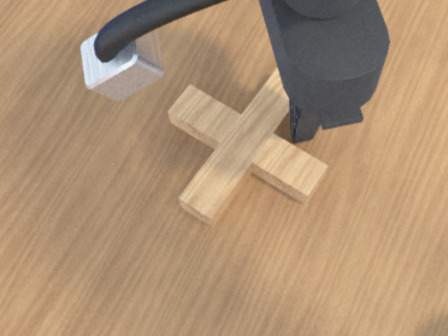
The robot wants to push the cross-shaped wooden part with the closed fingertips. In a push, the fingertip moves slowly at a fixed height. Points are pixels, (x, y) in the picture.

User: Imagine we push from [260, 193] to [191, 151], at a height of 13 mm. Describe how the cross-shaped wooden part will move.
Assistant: It slides, and turns clockwise by about 40° (seen from above).

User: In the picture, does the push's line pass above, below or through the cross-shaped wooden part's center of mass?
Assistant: Below it

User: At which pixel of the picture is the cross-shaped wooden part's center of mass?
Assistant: [246, 143]

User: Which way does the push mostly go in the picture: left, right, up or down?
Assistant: left
